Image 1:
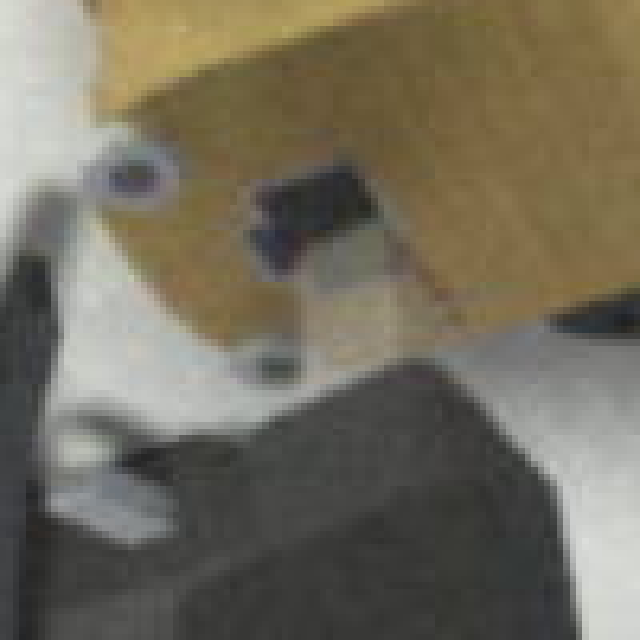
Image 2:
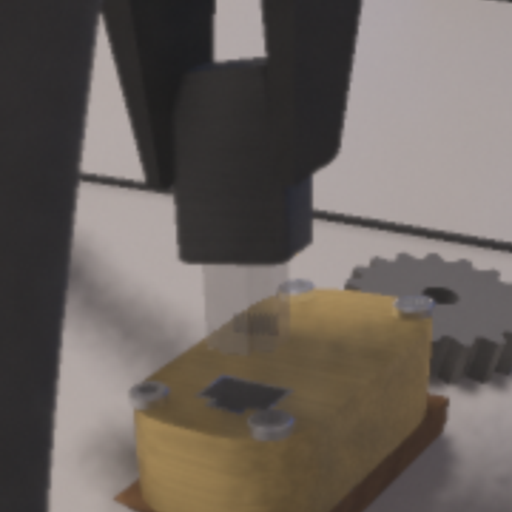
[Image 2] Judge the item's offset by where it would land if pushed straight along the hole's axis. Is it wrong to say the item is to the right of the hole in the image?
No

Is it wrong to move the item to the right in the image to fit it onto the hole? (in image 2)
Yes

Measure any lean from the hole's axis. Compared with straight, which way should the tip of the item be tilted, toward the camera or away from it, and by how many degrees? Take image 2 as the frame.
Away from the camera, 4.6°

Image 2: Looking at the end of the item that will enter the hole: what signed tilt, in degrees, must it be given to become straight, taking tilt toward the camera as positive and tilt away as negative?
-4.6°

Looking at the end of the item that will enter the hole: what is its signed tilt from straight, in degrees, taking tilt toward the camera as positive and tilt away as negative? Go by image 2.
4.6°

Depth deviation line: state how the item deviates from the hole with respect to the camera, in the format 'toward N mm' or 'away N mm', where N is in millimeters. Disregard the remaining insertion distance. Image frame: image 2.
away 4 mm

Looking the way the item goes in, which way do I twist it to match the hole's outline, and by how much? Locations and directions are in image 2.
Clockwise, 8.2°

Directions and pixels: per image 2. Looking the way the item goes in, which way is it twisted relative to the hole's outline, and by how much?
Counterclockwise, 8.2°
